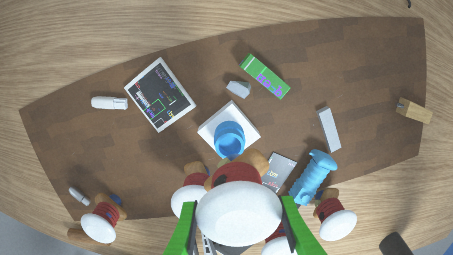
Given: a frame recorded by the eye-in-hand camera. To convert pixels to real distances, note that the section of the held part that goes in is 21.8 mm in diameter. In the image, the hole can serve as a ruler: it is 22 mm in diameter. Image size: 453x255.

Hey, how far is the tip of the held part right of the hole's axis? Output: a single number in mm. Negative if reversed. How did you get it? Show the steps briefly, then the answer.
Leading end at (234,163), hole at (229,146)
Gap along the axis ≈ 26.9 mm
Pushed straight in, it lands at (233,149)
Its miss has a component of 3.7 px right
Scale that way ≈ 1.04 px/mm
Offset = 3.7 / 1.04 = 3.6 mm
Answer: +3.6
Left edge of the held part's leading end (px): (223,163)
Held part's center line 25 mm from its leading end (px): (236,179)
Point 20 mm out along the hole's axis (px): (230,156)
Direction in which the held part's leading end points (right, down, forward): [-0.01, -0.36, 0.93]
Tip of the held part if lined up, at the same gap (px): (230,160)
